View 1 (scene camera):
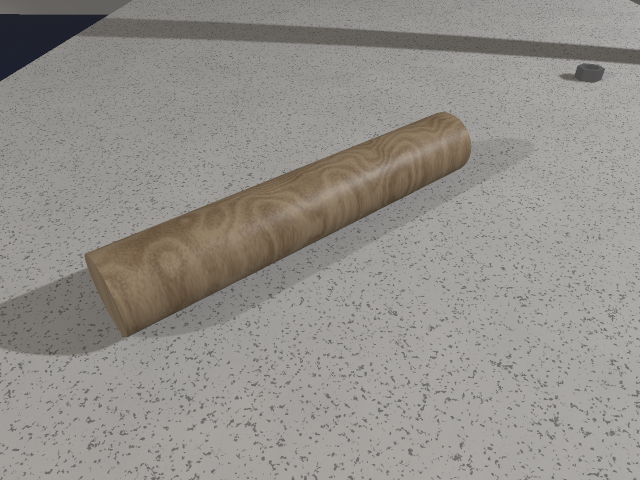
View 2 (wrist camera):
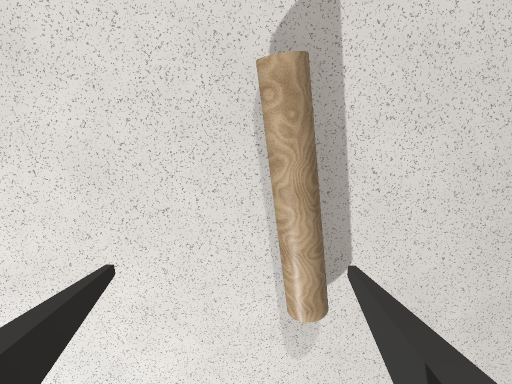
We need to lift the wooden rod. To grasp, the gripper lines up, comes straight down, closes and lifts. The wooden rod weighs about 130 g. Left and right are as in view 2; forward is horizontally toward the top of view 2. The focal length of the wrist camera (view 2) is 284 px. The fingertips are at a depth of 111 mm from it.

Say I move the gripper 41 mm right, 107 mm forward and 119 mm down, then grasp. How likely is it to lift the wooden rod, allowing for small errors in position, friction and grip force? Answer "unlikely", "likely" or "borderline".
unlikely
